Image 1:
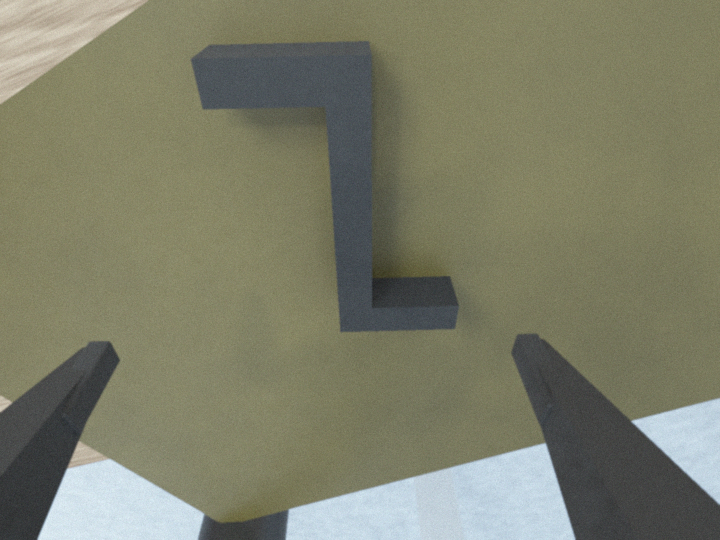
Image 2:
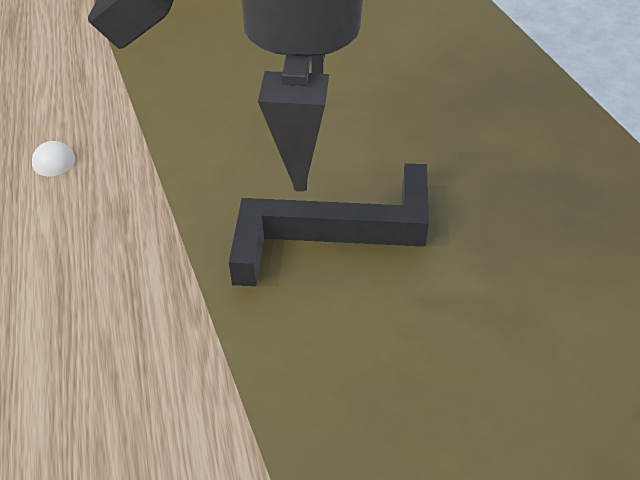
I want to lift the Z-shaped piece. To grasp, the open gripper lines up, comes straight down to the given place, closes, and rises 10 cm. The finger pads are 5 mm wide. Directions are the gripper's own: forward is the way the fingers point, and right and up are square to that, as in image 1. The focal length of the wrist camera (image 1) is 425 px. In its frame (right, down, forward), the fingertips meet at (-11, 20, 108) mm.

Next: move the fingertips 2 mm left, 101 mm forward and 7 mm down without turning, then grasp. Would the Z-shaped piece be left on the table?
No.

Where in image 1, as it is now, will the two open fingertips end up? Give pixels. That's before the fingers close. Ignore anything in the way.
(214, 190) and (438, 188)

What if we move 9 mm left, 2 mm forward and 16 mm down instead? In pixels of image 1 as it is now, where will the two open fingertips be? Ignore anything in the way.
(109, 384) and (467, 377)

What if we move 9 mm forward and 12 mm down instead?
(144, 354) and (495, 348)
